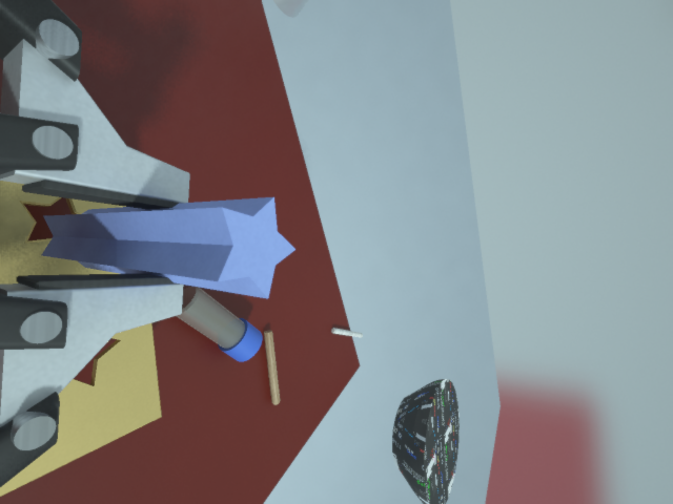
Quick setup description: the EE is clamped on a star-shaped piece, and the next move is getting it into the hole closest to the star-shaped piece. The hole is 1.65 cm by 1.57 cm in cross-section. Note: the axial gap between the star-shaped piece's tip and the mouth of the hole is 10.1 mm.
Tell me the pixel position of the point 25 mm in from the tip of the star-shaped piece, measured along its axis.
(119, 240)
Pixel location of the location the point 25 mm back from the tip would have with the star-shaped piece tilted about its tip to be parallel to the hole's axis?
(118, 230)
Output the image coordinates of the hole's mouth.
(59, 222)
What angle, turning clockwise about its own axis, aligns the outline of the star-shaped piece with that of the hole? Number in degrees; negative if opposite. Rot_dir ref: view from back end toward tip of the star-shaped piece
-7
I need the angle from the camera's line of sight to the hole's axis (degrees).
17°
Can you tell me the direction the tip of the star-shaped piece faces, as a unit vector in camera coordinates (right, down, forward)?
[-0.84, -0.05, 0.54]
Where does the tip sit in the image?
(75, 237)
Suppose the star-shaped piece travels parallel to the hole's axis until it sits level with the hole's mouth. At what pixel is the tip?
(61, 240)
